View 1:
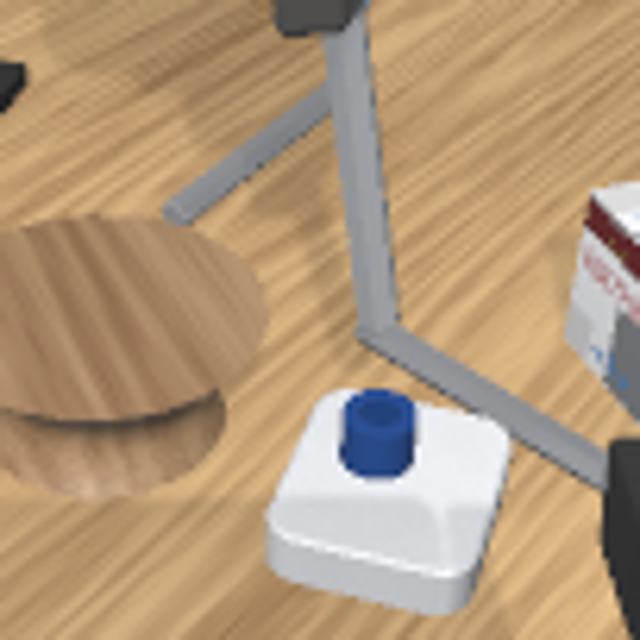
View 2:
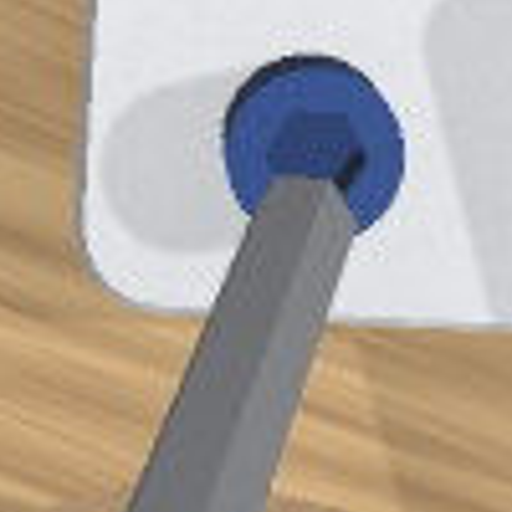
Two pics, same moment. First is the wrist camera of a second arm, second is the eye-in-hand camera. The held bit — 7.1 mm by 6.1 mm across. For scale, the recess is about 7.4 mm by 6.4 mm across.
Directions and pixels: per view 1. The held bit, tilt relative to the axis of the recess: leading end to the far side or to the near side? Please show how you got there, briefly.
If it were straight, the held bit would be seen about 53° from end-on
It's seen about 67° from end-on
Its tail end leans 67 - 53 = 14° to the far side, so its leading end points to the near side
Answer: Near side
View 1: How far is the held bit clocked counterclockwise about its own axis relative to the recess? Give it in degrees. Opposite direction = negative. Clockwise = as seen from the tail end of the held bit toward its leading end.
5
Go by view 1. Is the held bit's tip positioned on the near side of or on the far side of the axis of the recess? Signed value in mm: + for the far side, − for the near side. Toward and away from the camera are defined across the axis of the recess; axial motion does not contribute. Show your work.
Leading end at (380, 326), recess at (380, 412)
Gap along the axis ≈ 16.1 mm
Pushed straight in, it lands at (373, 404)
Its miss has a component of 7.7 px to the far side
Scale that way ≈ 3.89 px/mm
Offset = 7.7 / 3.89 = 2.0 mm
Answer: 2.0
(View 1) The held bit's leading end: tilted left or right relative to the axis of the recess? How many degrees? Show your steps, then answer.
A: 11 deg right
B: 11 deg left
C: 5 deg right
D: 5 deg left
Leading end at (380, 326)
30 mm back along its center line: (358, 144)
If it were straight, that would be at (394, 164)
The difference has a component of 38.5 px left
At about 6.71 px/mm, that's 38.5 / 6.71 = 5.7 mm
Its tail end leans asin(5.7 / 30) = 11° that way, so its leading end points right
Answer: A
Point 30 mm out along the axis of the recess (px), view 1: (395, 262)
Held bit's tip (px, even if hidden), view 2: (304, 219)
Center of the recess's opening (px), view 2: (315, 157)
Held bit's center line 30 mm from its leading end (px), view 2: (224, 429)
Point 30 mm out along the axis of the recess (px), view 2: (349, 231)
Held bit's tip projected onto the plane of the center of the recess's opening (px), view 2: (290, 181)
